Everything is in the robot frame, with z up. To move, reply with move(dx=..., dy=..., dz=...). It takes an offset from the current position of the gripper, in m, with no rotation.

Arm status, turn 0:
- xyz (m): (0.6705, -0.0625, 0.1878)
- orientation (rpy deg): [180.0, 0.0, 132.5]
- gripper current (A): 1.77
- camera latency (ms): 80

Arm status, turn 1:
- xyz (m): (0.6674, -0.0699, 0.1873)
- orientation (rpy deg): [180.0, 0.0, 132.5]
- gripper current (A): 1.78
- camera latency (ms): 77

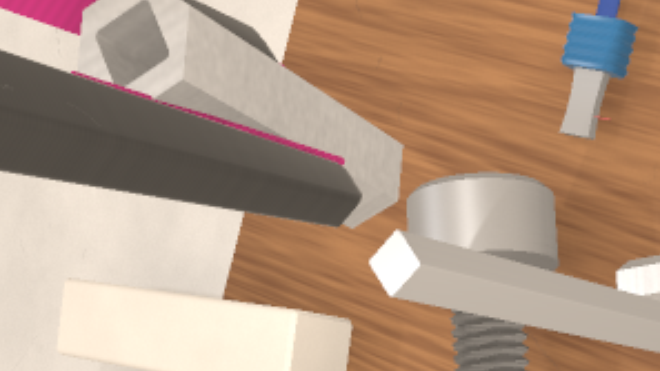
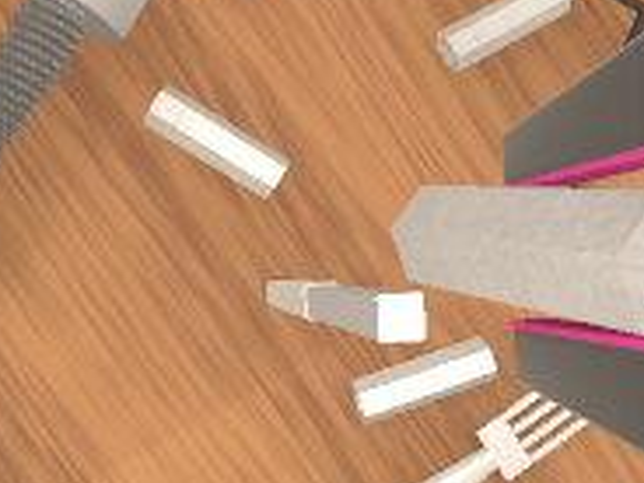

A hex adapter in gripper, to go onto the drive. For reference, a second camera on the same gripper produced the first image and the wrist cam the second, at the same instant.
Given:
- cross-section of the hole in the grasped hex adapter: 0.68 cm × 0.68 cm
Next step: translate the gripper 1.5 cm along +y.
move(dx=0.0000, dy=0.0150, dz=0.0000)
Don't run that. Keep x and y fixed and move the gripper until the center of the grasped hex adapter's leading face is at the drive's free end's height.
move(dx=0.0000, dy=0.0000, dz=-0.0038)
